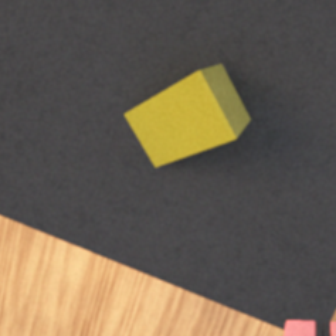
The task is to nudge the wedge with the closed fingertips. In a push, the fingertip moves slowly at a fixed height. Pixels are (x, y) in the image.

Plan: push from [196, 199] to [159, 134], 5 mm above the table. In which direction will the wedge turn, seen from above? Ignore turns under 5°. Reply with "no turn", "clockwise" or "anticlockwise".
clockwise
